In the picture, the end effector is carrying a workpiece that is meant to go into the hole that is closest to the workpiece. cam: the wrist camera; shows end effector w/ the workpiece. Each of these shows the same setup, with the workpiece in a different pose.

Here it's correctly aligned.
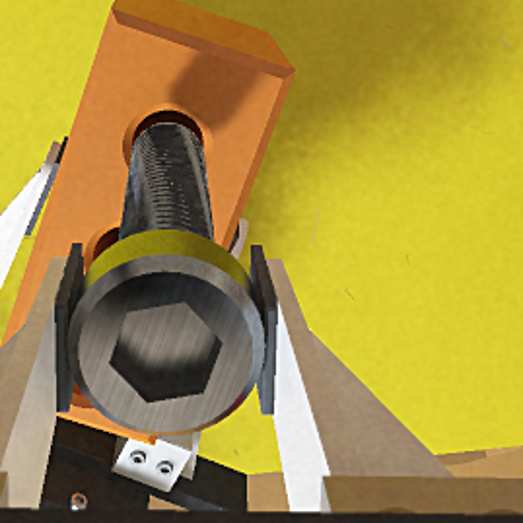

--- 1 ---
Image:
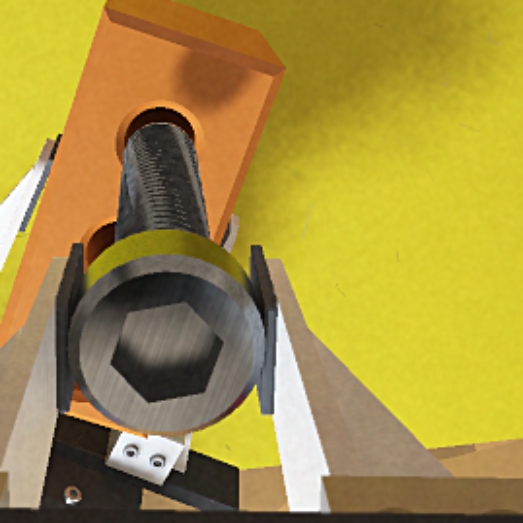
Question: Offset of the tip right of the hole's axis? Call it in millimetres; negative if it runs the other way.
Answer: 0
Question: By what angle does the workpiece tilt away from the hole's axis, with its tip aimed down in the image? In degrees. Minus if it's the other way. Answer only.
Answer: 0
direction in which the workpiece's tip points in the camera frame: [-0.01, -0.23, 0.97]
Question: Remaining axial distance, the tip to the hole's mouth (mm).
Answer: Can't tell exactly from nearly end-on: probably 8 to 31 mm. A side view would settle it.

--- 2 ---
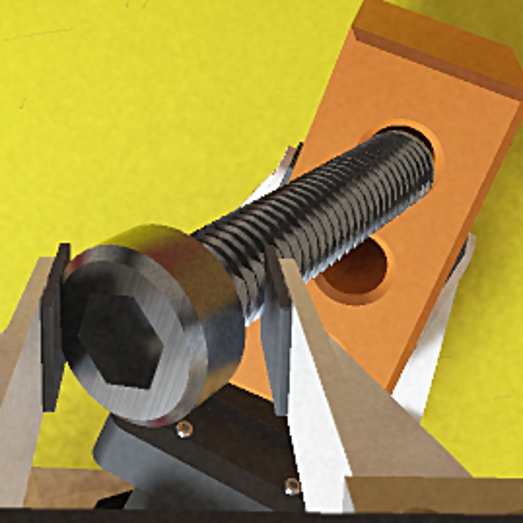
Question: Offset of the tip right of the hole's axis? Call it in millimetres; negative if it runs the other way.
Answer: 0
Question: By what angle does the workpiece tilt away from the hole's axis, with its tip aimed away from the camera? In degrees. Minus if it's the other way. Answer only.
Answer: -1
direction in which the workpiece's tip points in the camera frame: [0.58, -0.21, 0.79]
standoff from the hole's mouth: 28 mm
